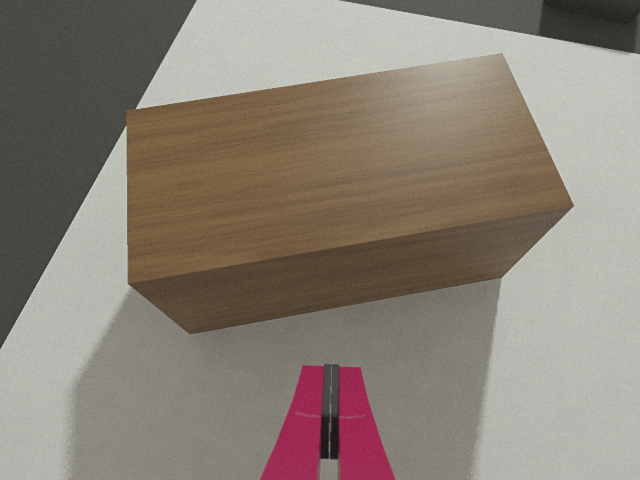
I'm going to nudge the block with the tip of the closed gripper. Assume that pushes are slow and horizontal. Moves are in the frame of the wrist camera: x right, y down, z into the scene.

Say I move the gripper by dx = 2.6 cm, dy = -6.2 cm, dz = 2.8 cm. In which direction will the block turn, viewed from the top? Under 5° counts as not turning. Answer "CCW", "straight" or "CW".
CCW

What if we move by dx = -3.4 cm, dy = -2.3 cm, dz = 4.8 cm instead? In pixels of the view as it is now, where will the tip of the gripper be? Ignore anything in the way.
(239, 286)

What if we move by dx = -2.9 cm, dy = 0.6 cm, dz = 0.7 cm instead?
(232, 395)

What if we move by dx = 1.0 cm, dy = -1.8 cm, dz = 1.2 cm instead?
(363, 313)

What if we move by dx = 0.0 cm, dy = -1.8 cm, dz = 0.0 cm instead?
(331, 320)
